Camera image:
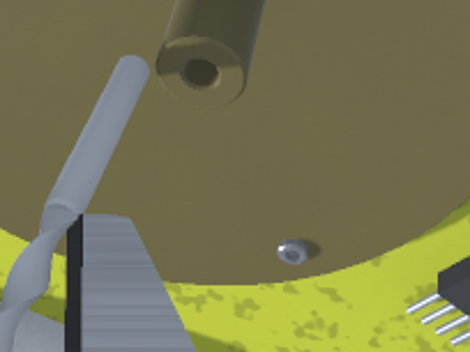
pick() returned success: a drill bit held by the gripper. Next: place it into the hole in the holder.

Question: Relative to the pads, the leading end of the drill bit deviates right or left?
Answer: right
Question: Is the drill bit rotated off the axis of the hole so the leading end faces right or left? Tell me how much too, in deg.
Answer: 4° right
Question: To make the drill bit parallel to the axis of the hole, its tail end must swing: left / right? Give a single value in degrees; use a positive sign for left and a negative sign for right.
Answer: -4
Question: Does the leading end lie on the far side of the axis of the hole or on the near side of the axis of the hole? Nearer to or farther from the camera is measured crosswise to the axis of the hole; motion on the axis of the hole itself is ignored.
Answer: far side
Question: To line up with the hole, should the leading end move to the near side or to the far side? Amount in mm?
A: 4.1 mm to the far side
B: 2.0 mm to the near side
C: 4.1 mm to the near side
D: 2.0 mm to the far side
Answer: B
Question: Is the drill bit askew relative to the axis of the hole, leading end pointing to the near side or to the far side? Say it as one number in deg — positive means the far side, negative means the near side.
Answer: 3
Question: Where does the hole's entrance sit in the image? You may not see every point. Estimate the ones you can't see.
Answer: (200, 74)
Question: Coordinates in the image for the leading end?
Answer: (134, 66)
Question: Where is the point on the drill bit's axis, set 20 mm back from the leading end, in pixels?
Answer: (85, 167)
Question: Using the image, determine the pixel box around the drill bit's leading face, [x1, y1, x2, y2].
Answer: [121, 56, 147, 77]
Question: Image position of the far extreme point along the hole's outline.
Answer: (195, 87)
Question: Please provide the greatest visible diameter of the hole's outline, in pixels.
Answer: 37
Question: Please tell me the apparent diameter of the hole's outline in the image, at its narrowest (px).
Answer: 27
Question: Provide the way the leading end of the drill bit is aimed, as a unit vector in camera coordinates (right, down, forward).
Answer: [0.32, -0.49, 0.81]
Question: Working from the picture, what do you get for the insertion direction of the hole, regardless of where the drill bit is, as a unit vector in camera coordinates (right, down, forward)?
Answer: [0.26, -0.56, 0.79]
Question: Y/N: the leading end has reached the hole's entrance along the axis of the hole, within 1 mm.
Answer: yes
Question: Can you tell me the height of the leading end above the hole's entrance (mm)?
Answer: 0.3
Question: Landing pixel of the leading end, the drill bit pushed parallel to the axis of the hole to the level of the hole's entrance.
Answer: (135, 65)
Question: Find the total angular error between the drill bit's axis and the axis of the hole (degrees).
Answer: 5
